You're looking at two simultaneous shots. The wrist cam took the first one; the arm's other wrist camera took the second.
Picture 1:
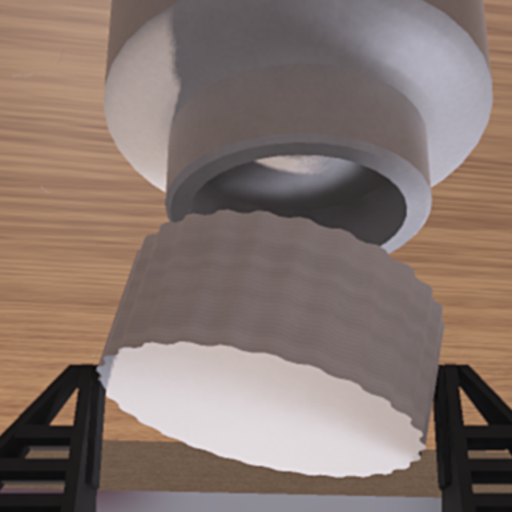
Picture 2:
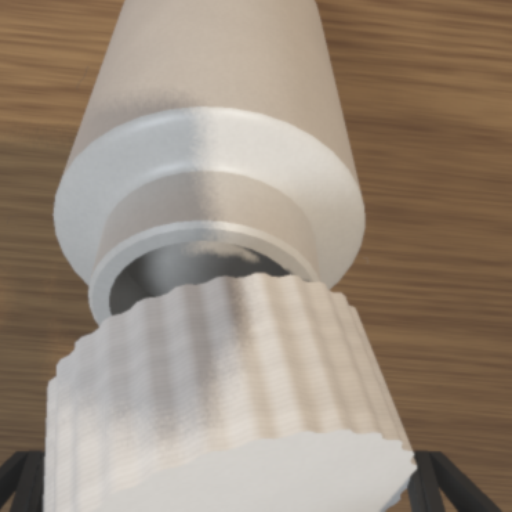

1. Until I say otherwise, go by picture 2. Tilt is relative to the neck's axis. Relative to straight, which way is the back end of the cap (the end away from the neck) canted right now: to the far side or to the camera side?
Far side

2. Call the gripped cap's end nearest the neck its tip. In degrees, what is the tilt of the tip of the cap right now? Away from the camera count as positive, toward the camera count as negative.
-4°

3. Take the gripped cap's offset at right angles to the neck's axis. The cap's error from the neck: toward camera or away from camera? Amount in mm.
Toward camera, 3.3 mm.

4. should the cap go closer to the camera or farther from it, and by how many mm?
farther from the camera, 3.3 mm

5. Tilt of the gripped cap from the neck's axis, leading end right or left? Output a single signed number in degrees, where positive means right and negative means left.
-13

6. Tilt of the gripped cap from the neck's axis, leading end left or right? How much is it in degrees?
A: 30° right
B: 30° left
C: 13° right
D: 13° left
D

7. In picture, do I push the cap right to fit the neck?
No

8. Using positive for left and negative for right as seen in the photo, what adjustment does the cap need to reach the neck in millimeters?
+1.4 mm
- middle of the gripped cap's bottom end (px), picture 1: (287, 305)
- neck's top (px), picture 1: (297, 218)
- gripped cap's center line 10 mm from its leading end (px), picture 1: (271, 366)
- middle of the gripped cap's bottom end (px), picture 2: (211, 372)
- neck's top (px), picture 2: (205, 307)
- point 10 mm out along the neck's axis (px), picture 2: (202, 368)
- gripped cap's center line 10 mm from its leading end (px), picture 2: (225, 450)
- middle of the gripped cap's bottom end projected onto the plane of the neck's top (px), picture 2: (214, 295)
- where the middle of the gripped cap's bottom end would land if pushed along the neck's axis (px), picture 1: (286, 229)

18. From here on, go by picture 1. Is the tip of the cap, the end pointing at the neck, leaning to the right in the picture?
Yes

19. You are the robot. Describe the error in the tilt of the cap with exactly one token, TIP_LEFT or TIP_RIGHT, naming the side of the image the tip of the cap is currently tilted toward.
TIP_RIGHT

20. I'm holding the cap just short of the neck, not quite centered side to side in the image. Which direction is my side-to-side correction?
Rightward.

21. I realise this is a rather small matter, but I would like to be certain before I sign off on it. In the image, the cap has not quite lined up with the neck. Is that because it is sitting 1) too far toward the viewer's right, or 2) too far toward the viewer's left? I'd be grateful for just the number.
2
